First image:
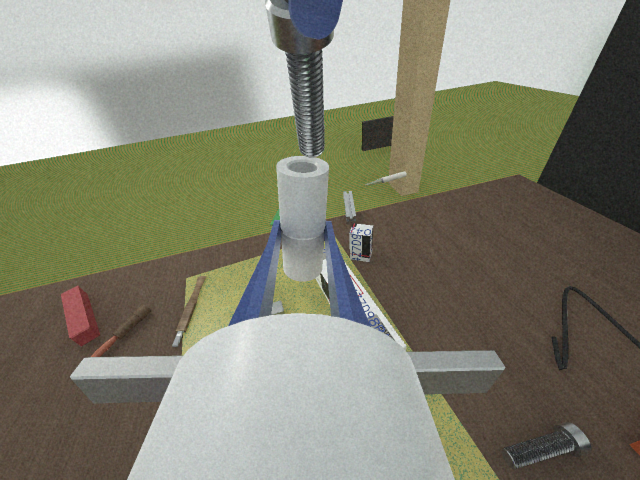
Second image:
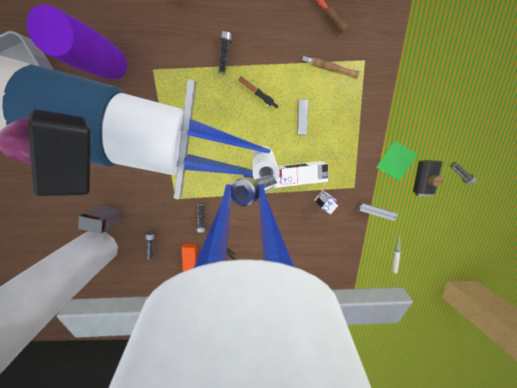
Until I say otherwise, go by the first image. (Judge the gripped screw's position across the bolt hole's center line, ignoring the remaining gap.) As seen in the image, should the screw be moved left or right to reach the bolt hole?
Left

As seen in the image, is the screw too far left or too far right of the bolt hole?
Too far right

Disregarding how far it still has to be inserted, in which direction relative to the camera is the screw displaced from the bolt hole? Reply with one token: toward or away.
away

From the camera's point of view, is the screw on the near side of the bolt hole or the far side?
The far side.

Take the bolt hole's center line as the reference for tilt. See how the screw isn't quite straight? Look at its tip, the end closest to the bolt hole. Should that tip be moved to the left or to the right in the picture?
Left

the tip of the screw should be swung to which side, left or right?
left

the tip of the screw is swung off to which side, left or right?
right

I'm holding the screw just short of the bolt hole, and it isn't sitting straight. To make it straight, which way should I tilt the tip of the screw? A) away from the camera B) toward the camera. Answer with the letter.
B

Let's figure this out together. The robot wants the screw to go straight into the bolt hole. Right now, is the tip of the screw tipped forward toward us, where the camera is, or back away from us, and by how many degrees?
Back away from us, 27 degrees.

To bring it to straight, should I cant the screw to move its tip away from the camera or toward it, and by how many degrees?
Tip toward the camera, 27°
